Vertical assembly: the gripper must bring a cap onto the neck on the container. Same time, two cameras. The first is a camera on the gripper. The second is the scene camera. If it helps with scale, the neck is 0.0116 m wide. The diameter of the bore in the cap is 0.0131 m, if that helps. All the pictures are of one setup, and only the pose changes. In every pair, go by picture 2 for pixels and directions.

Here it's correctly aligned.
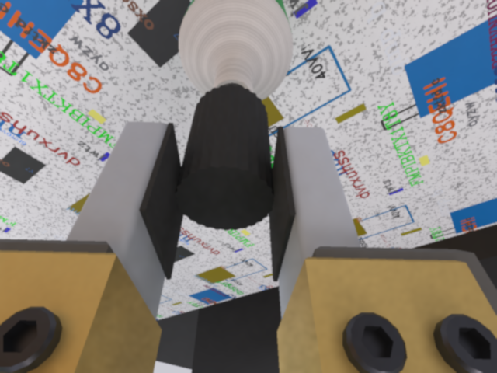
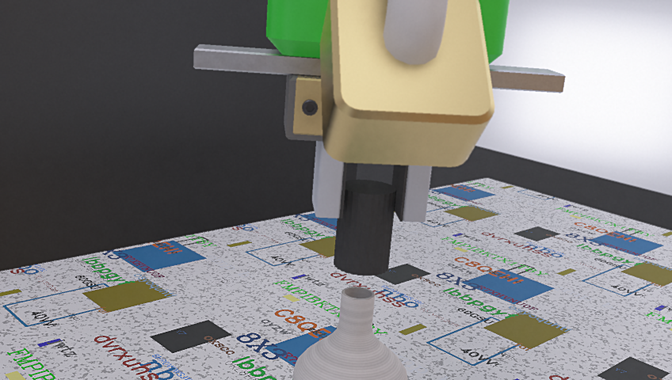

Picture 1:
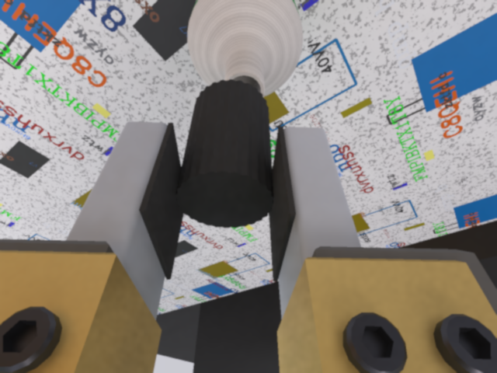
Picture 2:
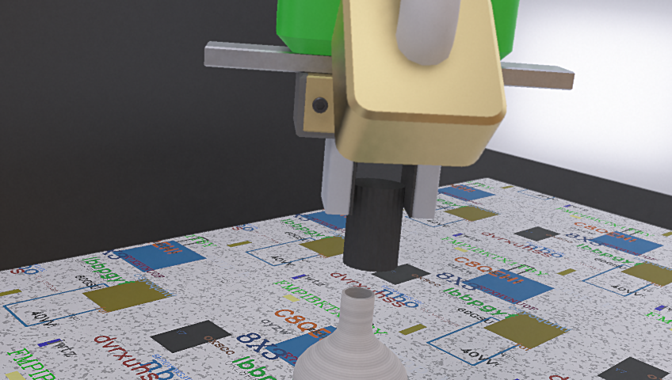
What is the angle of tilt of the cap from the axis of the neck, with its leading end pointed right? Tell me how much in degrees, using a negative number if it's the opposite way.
0
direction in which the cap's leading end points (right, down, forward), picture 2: [-0.08, 0.98, 0.20]

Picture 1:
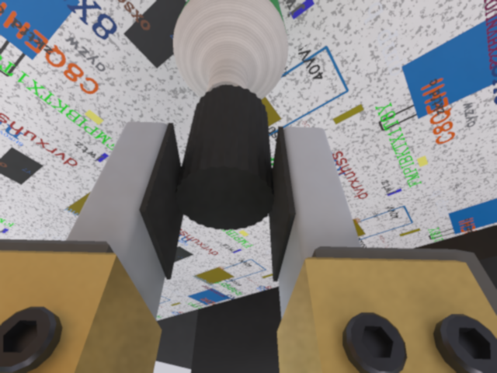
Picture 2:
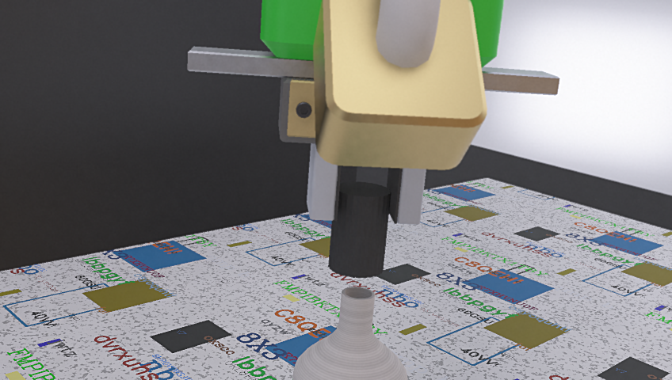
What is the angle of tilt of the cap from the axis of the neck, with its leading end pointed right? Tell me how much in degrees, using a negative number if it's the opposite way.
0
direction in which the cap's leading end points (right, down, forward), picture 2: [-0.08, 0.96, 0.27]

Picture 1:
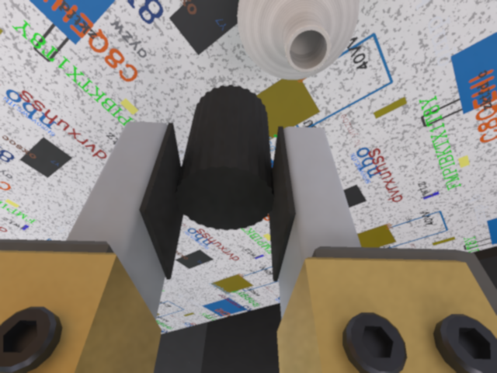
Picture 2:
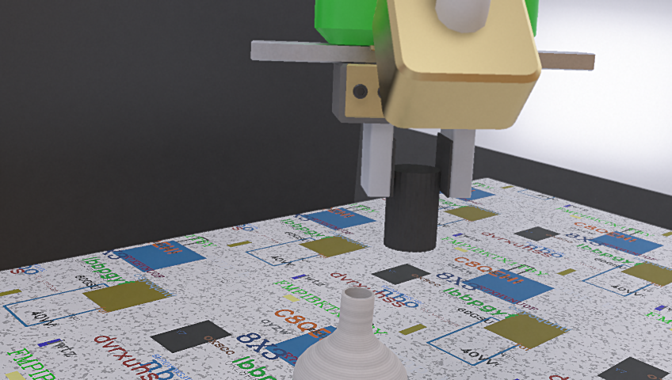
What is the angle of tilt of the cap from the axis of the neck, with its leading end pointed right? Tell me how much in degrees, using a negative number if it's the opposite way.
3
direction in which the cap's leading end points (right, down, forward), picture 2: [-0.04, 0.98, 0.21]
